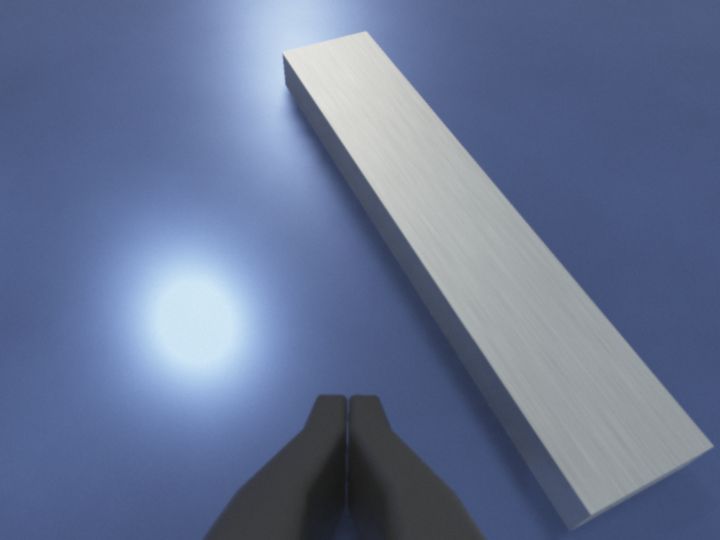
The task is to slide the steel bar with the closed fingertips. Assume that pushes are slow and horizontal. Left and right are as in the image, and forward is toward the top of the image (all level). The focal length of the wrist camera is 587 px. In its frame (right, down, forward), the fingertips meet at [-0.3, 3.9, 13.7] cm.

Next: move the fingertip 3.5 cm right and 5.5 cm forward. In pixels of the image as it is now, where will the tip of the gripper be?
[470, 253]

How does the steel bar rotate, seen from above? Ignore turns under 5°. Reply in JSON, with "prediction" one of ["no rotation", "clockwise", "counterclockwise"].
{"prediction": "counterclockwise"}

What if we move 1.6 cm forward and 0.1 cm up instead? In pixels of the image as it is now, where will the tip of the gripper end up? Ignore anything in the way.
[348, 370]

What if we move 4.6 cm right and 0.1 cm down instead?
[541, 438]

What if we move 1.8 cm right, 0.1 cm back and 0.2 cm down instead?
[423, 442]
